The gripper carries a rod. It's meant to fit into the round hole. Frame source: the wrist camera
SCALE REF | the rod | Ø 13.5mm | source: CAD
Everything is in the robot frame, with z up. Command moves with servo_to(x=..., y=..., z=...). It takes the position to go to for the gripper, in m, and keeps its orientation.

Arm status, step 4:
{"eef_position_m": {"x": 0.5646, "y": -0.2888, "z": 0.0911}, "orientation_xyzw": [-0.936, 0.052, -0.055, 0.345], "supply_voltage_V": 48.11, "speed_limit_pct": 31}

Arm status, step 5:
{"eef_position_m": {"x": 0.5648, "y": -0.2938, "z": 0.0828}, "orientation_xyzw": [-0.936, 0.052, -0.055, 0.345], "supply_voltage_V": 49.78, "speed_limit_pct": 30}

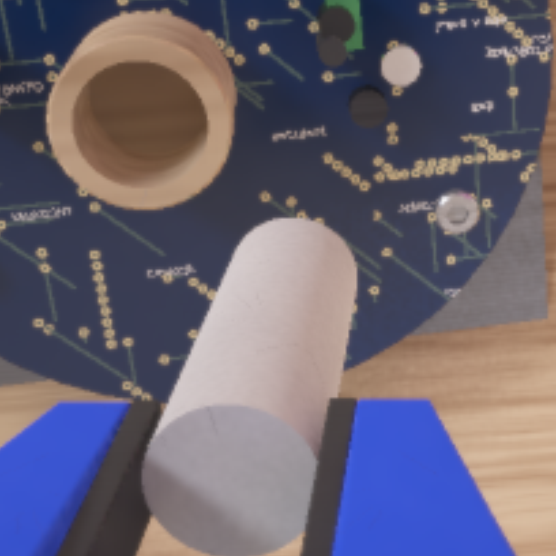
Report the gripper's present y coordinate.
-0.2938

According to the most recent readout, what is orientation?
[-0.936, 0.052, -0.055, 0.345]

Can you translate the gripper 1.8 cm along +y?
servo_to(x=0.5648, y=-0.2758, z=0.0828)

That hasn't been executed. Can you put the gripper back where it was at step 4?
servo_to(x=0.5646, y=-0.2888, z=0.0911)
